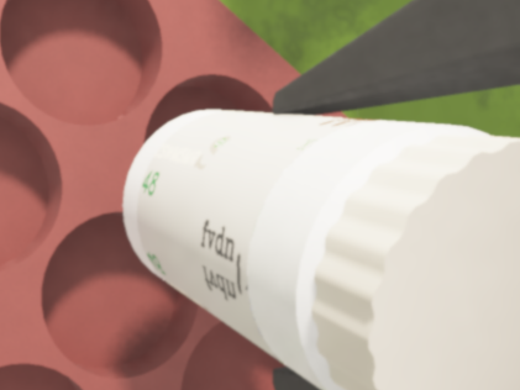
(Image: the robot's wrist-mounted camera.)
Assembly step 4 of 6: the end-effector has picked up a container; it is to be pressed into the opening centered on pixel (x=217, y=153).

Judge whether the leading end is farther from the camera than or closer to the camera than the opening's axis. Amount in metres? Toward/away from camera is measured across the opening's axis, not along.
Closer, 0.0187 m

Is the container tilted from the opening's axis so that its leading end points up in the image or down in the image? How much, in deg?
Up, 12°

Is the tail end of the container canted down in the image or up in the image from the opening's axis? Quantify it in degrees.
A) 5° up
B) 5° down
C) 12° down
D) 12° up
C

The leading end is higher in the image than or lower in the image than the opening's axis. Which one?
Lower

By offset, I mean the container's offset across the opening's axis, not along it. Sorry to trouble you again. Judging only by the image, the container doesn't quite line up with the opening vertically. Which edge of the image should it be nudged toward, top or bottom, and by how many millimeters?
Top, 11.8 mm

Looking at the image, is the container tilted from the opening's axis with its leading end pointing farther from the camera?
Yes

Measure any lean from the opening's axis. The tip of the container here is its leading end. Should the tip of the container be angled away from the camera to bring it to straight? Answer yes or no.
no
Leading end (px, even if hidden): [205, 200]
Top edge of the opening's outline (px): [202, 74]
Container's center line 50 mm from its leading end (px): [319, 240]
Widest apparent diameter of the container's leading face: 162 px
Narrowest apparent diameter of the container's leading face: 144 px
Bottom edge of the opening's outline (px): [232, 230]
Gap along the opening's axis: 0.0241 m
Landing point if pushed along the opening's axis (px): [168, 204]
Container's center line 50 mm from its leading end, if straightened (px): [323, 185]
